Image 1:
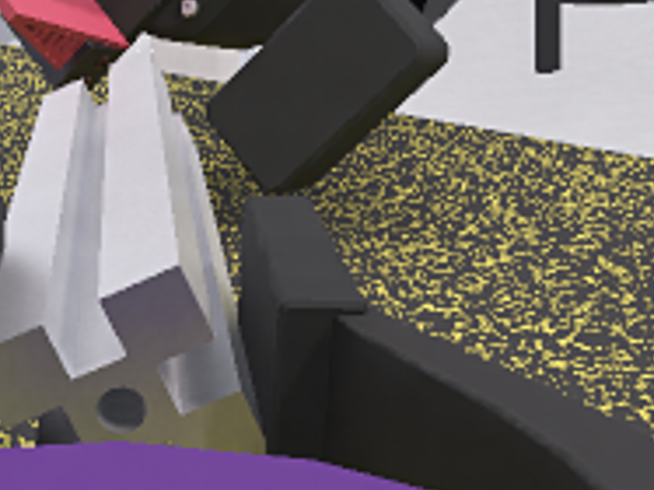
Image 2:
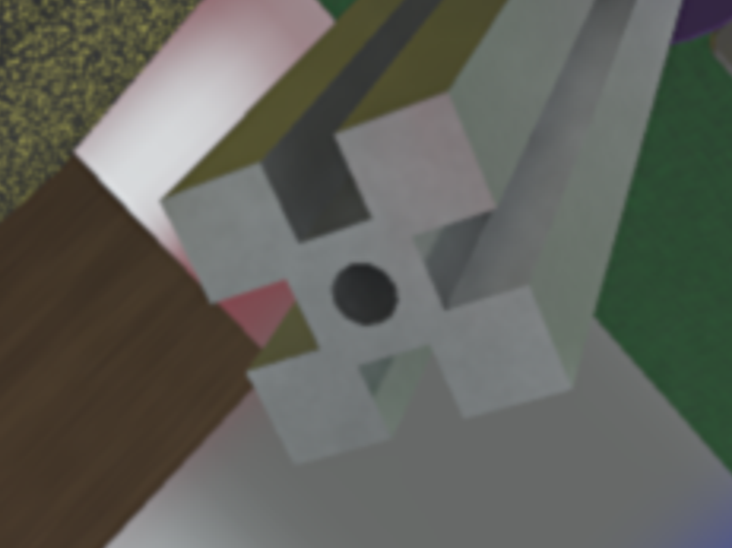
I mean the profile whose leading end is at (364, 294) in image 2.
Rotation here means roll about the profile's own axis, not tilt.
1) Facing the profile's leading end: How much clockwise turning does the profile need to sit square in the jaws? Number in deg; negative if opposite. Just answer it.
-26
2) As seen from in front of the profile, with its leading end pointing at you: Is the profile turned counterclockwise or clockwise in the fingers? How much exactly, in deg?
clockwise, 26 degrees
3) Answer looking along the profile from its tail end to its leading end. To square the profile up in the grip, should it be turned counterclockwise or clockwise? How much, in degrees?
clockwise, 26 degrees
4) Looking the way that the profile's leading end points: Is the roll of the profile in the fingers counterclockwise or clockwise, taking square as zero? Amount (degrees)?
counterclockwise, 26 degrees
